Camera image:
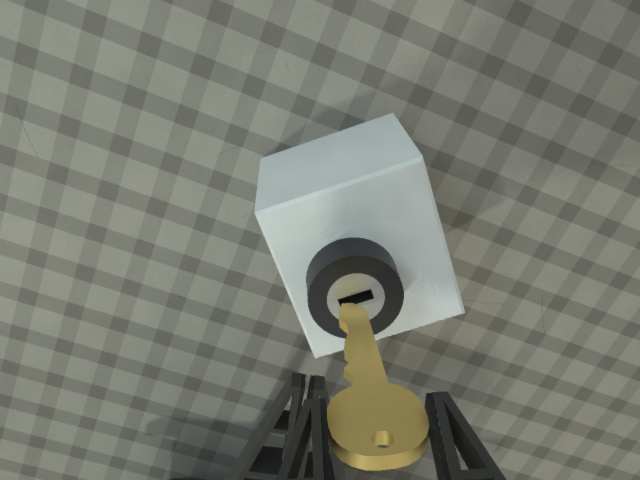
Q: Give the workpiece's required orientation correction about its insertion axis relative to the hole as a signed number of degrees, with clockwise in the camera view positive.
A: -15.8°
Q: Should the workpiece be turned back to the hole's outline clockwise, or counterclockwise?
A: counterclockwise
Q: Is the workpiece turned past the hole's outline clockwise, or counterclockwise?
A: clockwise
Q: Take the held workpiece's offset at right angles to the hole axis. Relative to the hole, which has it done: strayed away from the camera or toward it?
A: away
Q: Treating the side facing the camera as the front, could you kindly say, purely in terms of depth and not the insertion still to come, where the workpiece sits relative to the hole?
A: Behind it
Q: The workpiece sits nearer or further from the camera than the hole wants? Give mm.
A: Further, 1.2 mm.
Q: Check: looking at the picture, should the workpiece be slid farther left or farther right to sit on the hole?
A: Farther right
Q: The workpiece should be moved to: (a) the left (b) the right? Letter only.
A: b
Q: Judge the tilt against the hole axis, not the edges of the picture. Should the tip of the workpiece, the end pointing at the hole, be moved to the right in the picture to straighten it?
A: Yes
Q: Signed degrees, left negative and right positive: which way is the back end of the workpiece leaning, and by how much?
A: +2.4°
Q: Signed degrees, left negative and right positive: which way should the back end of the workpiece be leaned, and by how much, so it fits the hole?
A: -2.4°
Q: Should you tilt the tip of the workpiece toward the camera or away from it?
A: away
